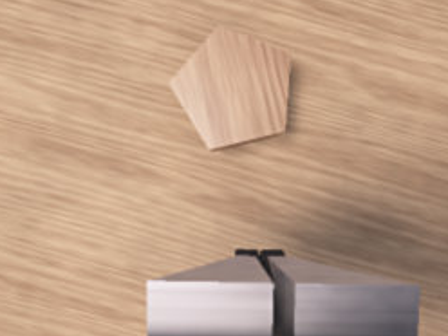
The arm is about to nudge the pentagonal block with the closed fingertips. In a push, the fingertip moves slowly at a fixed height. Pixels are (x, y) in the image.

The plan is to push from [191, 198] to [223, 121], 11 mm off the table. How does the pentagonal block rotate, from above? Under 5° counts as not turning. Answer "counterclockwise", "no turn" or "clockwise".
no turn
